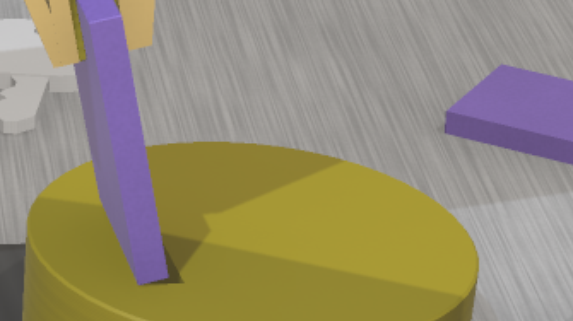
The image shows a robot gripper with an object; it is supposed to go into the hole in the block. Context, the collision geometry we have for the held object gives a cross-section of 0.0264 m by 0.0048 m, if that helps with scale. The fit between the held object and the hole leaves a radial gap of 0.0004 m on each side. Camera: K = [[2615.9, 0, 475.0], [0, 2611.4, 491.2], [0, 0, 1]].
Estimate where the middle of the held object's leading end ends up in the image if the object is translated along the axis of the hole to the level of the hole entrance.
(132, 247)
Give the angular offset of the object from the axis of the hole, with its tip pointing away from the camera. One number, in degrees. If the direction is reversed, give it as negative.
+8
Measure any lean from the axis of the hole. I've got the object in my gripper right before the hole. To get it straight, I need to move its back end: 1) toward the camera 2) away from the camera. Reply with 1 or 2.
2
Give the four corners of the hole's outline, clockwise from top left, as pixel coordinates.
(109, 206), (143, 205), (184, 283), (149, 284)
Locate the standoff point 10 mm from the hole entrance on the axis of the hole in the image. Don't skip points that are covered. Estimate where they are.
(150, 186)
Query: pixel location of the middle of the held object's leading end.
(133, 238)
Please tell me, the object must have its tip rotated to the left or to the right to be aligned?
To the left.
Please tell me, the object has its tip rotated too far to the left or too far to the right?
Too far to the right.
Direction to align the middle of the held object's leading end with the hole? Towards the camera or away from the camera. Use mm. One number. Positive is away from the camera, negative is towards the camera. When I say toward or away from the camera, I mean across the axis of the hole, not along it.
+1.6
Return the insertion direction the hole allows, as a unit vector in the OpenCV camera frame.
[-0.13, 0.85, 0.51]
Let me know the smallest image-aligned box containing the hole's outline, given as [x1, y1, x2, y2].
[109, 205, 184, 284]
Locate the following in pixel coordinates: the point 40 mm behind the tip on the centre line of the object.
(91, 14)
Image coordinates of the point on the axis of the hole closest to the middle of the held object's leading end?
(146, 234)
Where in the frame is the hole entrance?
(146, 244)
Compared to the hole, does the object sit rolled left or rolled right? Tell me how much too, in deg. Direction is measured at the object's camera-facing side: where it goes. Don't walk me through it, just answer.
0°
